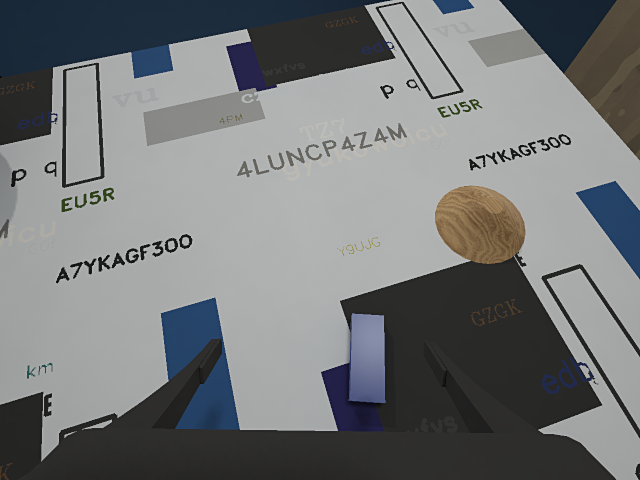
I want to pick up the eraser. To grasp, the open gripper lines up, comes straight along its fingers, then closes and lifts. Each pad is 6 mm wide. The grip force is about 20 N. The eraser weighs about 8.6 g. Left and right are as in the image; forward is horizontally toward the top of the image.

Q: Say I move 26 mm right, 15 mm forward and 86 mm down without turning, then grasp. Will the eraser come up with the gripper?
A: Yes.

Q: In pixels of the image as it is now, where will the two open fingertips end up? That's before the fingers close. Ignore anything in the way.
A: (304, 343) and (426, 344)

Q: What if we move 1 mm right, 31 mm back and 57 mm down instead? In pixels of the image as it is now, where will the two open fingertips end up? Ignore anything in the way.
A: (247, 430) and (402, 432)

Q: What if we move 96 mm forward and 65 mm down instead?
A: (265, 209) and (378, 210)

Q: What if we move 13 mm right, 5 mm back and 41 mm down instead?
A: (271, 371) and (429, 373)

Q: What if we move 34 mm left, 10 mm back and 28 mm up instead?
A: (71, 367) and (331, 370)
